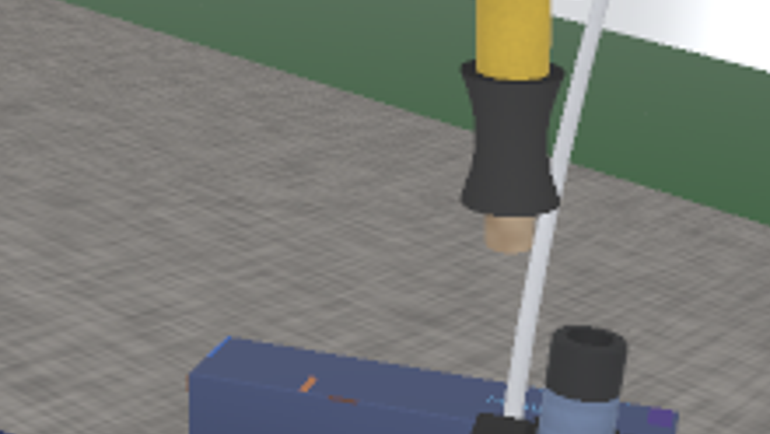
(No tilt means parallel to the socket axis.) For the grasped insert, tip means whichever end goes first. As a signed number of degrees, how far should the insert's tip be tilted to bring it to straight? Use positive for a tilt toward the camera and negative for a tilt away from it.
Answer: +8°

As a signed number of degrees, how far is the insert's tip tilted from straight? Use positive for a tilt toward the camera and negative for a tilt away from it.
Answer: -8°

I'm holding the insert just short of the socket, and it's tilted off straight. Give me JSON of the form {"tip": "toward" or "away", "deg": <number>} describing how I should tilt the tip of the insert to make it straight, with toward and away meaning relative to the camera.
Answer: {"tip": "toward", "deg": 8}

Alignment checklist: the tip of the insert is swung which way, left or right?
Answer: right

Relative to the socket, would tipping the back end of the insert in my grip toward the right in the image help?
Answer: Yes

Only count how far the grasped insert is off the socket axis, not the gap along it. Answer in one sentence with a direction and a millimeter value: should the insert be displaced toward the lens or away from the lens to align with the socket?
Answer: It should be displaced 3 mm toward the lens.

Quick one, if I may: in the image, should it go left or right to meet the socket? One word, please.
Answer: right
